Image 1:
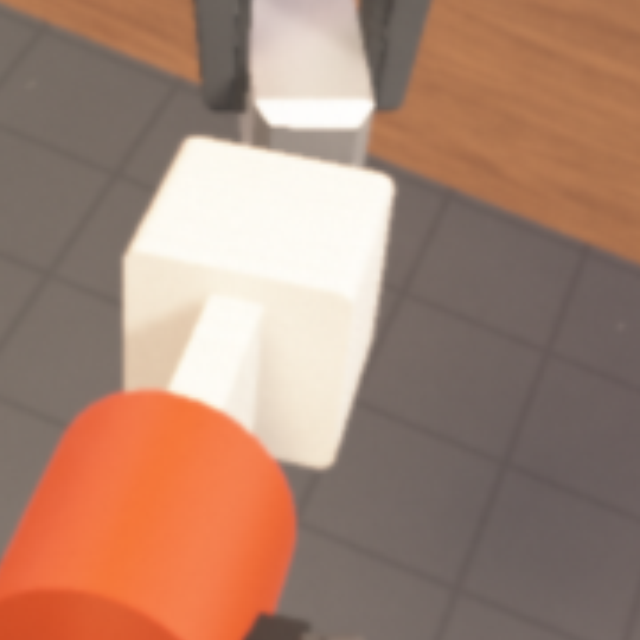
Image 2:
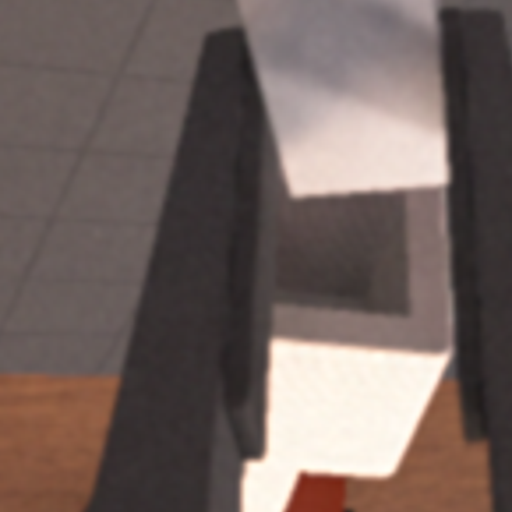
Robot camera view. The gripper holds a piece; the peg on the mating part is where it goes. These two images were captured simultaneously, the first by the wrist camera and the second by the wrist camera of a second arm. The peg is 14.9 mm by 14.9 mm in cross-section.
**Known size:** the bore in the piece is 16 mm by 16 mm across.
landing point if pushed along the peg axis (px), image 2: [313, 159]
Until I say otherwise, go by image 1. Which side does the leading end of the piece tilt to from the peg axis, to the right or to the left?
right
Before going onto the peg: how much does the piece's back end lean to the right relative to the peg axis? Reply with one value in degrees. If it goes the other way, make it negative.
-17
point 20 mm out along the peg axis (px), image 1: [328, 273]
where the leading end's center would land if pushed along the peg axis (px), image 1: [267, 142]
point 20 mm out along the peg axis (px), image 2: [390, 228]
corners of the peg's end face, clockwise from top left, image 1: [271, 125], [357, 125], [348, 190], [265, 190]
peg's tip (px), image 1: [310, 158]
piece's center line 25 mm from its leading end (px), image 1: [229, 373]
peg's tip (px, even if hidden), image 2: [373, 131]
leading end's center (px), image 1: [280, 245]
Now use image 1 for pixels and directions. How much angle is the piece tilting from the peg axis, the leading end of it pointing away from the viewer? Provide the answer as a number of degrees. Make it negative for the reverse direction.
14
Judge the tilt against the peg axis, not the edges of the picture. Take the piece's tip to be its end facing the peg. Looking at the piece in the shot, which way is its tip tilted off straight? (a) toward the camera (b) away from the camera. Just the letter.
b
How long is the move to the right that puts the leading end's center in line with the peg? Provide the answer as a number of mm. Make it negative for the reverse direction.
5
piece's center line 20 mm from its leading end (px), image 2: [294, 352]
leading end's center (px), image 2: [334, 245]
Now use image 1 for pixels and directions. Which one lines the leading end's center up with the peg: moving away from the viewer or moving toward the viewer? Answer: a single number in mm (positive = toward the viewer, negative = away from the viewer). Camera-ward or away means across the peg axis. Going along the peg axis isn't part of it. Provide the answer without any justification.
-4
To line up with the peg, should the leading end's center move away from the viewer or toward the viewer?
away
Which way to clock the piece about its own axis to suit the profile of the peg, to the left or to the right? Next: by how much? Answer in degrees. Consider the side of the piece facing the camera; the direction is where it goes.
1° right
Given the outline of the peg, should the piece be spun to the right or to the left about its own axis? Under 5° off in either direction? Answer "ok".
ok
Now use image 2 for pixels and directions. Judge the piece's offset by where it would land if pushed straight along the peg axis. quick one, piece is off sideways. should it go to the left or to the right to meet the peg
to the right
